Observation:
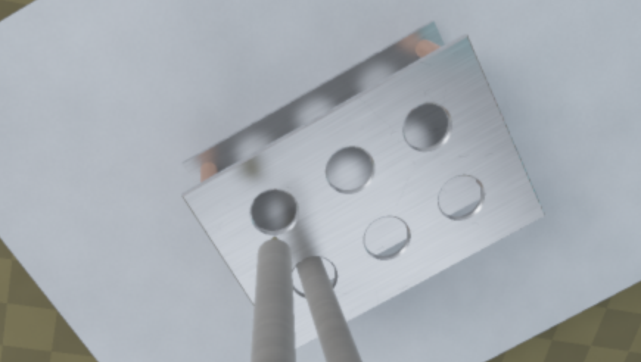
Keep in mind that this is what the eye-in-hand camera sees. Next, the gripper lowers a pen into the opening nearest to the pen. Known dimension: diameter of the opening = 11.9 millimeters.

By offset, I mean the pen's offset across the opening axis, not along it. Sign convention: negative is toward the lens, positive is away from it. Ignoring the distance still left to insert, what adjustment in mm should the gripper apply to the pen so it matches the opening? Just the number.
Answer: 2

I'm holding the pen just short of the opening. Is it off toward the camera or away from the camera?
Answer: It's off toward the camera.

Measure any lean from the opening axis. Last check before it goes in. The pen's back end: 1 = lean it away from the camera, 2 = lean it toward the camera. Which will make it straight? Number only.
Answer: 1

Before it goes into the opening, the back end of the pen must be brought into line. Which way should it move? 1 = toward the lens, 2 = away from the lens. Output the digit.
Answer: 2

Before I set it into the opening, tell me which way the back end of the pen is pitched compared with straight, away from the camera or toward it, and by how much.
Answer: Toward the camera by 3°

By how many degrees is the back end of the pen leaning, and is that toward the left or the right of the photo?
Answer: 6°, toward the left.

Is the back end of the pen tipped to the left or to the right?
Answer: left

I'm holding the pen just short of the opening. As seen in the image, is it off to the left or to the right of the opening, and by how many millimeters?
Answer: To the left, 2 mm

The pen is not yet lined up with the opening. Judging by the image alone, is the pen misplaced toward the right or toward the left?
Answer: Toward the left
